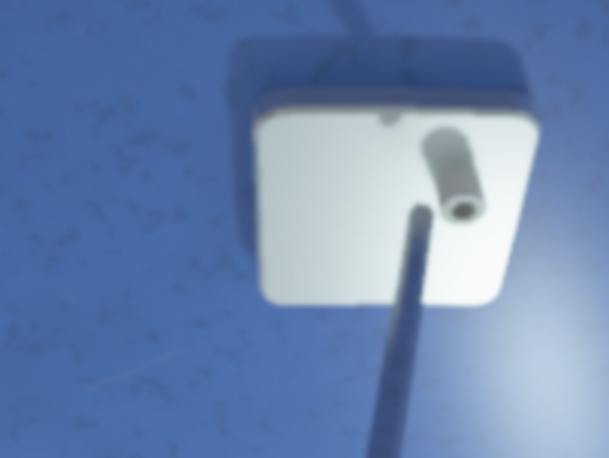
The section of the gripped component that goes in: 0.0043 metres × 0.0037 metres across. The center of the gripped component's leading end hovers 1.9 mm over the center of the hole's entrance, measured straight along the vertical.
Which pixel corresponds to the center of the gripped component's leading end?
(422, 211)
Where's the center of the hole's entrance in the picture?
(464, 211)
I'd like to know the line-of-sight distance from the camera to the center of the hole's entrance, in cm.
15.1 cm
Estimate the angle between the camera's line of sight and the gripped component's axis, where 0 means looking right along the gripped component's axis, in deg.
40°
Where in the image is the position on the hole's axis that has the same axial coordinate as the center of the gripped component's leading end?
(465, 219)
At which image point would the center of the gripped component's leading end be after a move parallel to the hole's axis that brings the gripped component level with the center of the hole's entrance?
(420, 202)
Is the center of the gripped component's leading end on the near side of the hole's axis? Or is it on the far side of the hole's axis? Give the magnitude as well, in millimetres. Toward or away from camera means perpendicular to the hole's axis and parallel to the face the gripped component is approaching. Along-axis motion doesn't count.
Near side, 3.6 mm
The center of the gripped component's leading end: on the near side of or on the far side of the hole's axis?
Near side
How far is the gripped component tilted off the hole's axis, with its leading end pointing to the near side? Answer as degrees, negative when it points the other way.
-6
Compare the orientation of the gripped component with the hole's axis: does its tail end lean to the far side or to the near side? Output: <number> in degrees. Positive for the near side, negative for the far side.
6
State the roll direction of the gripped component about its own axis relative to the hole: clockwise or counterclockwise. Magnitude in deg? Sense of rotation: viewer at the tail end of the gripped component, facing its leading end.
Unclear from this view: somewhere between 14° clockwise and 23° counterclockwise. A closer look or another angle would help.
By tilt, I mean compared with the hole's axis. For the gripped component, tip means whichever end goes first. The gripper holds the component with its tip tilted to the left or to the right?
The tip is tilted to the right.
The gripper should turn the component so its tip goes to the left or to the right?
So the tip goes to the left.
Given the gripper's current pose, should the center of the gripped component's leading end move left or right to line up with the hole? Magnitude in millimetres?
Right, 6.5 mm
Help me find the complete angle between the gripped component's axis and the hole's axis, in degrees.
13°
